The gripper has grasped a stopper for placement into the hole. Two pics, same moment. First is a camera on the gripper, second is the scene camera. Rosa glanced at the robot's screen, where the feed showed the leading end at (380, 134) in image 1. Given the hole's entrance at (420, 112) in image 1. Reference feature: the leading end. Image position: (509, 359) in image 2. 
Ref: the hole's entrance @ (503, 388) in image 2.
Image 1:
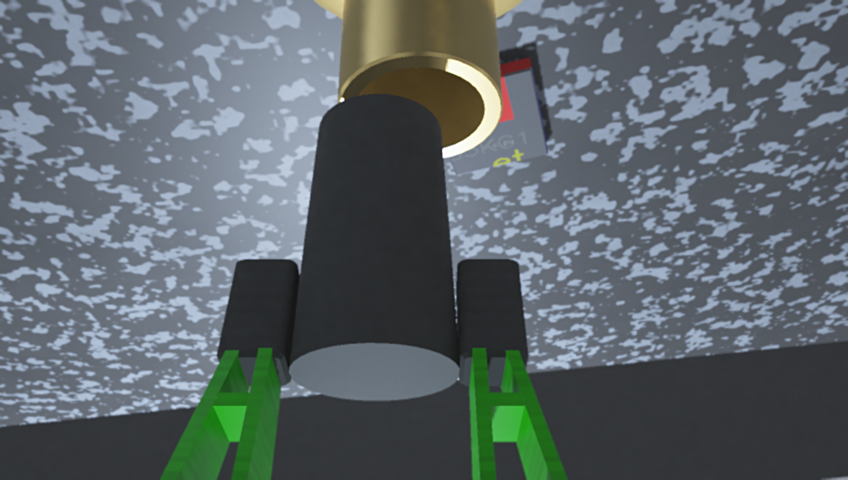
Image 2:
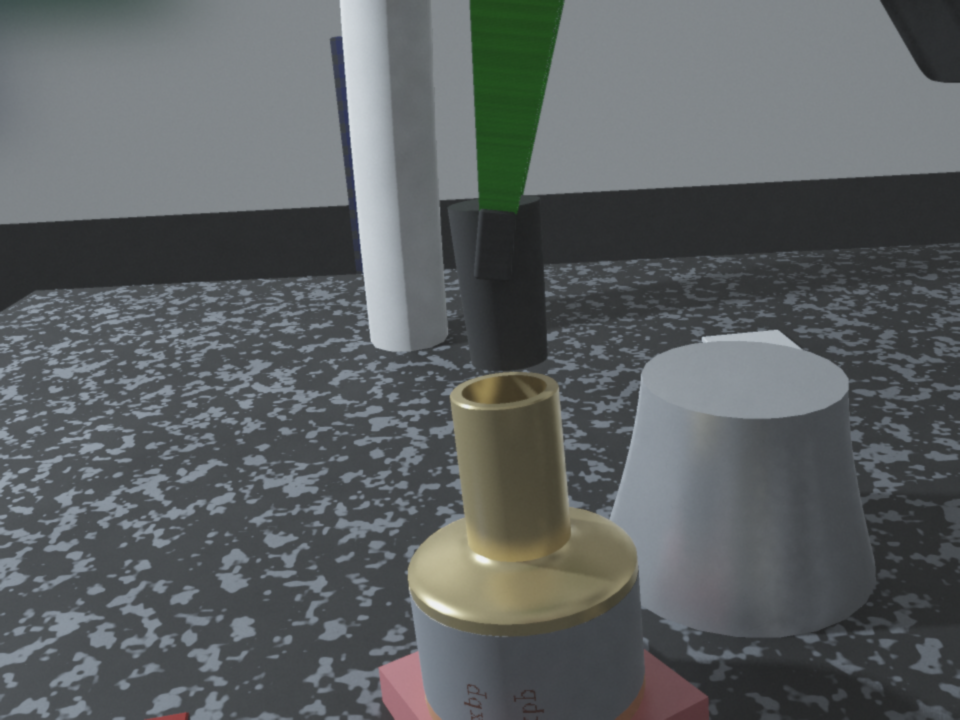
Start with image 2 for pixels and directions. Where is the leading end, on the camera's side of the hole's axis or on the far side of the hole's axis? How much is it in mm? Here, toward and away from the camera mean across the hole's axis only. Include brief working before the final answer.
Image 2: leading end at (509, 359), hole at (503, 388)
Image 1: leading end at (380, 134), hole at (420, 112)
Let g be the gap along the axis, d the offset away from image 2's camera, and s the offset to the right in image 2
s ≈ 2.0 mm
In image 2 it looks 6.8 mm out along the axis: 0.95 g + 0.32 d = 6.8
In image 1 it looks -5.9 mm across the axis (right is positive): -1.0 d - 0.09 s = -5.9
Solving: g = 5.2 mm, d = 5.7 mm
Final answer: far side, 5.7 mm

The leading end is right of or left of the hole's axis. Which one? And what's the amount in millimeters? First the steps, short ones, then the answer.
Leading end at (509, 359), hole at (503, 388)
Gap along the axis ≈ 5.3 mm
Pushed straight in, it lands at (511, 380)
Its miss has a component of 8.7 px right
Scale that way ≈ 4.3 px/mm
Offset = 8.7 / 4.3 = 2.0 mm
Final answer: right, 2.0 mm
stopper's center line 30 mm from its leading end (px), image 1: (376, 324)
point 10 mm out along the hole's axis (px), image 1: (420, 166)
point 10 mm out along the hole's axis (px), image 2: (499, 347)
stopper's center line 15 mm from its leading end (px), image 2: (503, 296)
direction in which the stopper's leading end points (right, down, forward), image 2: [0.11, 0.95, 0.29]
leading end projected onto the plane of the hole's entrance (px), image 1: (381, 106)
